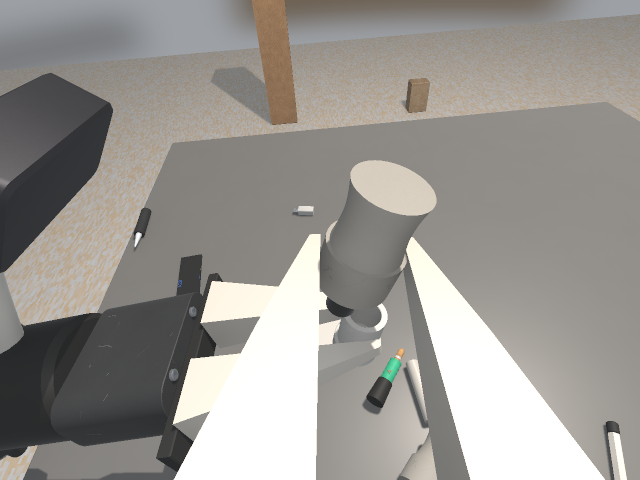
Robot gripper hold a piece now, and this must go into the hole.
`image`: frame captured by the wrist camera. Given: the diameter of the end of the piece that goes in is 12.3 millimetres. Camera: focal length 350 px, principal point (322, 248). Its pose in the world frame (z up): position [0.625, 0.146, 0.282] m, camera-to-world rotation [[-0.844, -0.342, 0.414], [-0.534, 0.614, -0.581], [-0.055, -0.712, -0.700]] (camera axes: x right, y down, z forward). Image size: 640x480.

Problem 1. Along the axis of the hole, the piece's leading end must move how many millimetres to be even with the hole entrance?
6.5 mm
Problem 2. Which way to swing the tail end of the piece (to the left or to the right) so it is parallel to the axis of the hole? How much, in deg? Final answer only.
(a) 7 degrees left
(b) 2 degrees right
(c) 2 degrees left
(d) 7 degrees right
a
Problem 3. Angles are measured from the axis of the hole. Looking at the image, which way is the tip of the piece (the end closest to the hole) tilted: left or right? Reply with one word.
left
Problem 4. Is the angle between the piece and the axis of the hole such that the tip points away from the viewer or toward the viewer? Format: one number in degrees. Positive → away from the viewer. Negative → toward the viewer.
-2
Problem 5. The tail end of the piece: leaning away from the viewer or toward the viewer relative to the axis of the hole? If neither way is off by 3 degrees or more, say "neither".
neither
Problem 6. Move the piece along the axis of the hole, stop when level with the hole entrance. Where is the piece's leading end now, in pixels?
(337, 314)
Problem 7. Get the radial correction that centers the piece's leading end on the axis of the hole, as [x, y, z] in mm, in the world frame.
[-9.5, -7.8, -2.0]
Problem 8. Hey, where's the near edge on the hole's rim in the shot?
(362, 326)
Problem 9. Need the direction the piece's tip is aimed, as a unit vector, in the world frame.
[0.24, 0.14, -0.96]
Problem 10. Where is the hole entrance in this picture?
(365, 313)
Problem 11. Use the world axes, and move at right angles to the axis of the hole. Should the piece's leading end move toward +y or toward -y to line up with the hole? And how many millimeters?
7.8 mm -y
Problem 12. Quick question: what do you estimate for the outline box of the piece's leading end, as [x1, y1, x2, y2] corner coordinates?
[326, 294, 353, 317]
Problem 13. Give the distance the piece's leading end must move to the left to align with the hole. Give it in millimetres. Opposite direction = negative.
-11.4
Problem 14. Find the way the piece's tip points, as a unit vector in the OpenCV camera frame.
[-0.22, 0.69, 0.69]
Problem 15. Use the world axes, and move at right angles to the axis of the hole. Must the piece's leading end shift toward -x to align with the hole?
yes
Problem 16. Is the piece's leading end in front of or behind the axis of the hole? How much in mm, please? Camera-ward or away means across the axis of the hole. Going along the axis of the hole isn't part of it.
5.0 mm in front
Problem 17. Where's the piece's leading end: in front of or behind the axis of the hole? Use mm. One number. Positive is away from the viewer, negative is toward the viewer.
-5.0
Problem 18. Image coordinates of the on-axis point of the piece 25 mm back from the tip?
(357, 266)
